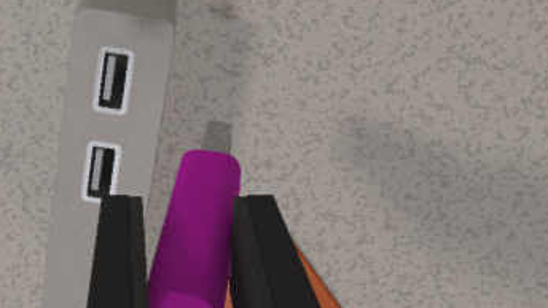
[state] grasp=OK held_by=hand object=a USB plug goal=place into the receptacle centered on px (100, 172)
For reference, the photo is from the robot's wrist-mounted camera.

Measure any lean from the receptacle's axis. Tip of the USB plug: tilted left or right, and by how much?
Right by 8°
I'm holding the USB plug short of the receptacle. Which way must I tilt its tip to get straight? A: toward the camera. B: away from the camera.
B
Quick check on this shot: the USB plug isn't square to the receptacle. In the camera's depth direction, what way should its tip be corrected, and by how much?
Away from the camera, 4°
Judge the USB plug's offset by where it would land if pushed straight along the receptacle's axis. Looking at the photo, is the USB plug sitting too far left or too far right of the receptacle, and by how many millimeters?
Too far right, 23 mm
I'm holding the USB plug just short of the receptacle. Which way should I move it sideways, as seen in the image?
Left.
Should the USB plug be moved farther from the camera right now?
Yes
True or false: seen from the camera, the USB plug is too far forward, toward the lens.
True
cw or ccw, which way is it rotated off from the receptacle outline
ccw
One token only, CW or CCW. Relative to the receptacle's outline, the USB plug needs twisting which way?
CW
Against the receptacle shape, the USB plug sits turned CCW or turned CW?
CCW
